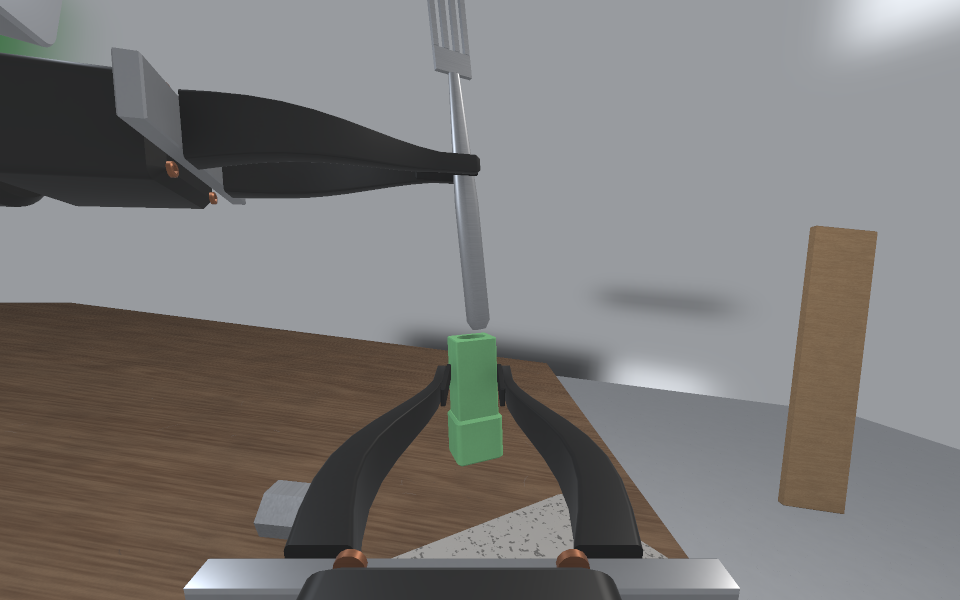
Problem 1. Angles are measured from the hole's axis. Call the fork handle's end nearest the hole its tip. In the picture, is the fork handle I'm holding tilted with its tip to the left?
No
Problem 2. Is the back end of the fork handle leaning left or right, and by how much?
Left, 4°
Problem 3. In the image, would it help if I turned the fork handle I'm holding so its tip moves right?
No
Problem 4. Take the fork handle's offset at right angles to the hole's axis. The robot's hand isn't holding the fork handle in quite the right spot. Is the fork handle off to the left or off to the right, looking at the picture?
It's off to the right.
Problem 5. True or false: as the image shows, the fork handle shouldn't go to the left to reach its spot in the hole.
False
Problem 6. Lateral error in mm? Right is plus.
4 mm
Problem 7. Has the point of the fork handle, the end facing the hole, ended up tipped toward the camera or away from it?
Toward the camera
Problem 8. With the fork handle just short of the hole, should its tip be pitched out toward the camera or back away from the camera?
Back away from the camera
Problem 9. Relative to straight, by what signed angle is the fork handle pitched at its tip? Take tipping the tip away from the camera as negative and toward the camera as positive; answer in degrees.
+2°
